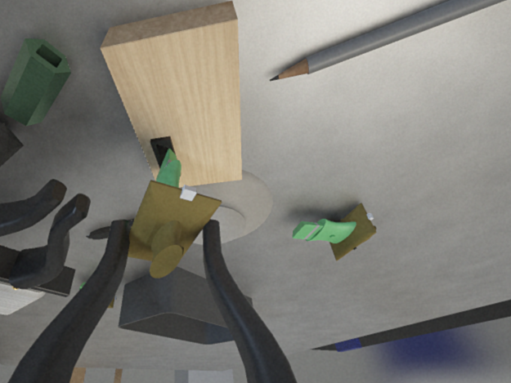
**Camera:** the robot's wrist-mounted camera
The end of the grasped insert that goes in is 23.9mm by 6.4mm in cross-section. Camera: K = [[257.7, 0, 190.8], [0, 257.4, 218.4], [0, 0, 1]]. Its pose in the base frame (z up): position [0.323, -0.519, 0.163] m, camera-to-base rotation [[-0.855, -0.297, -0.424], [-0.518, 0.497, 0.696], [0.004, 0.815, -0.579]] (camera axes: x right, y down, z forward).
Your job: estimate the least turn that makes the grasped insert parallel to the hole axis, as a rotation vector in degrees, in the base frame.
[-7, -1, 0]
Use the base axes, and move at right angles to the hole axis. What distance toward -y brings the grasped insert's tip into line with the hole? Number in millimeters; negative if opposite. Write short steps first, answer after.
Move to the right ≈ -0.6 mm, along [-0.92, -0.40, 0.00]
Move away from the viewer ≈ -1.9 mm, along [-0.40, 0.92, 0.00]
y: -0.6 × -0.4 + -1.9 × 0.92 = -1.5 mm
So: +1.5
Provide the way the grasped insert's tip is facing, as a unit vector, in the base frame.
[-0.02, 0.12, -0.99]
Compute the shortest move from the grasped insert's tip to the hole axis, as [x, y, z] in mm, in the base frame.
[1.3, -1.5, 0.0]
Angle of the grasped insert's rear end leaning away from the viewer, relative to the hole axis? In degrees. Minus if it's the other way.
-7
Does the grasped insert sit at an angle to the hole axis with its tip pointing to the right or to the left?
left
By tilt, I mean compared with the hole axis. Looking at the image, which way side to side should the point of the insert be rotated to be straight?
Right
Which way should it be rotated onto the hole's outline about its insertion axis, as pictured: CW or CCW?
CCW
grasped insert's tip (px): (167, 164)
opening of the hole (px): (166, 160)
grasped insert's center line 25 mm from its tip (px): (166, 192)
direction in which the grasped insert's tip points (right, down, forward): [-0.05, -0.75, 0.66]
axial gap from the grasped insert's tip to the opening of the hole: 1.8 mm
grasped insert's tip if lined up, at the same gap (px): (166, 162)
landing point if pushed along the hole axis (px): (167, 162)
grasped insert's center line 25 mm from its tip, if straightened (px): (164, 196)
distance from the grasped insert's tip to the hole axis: 2.0 mm
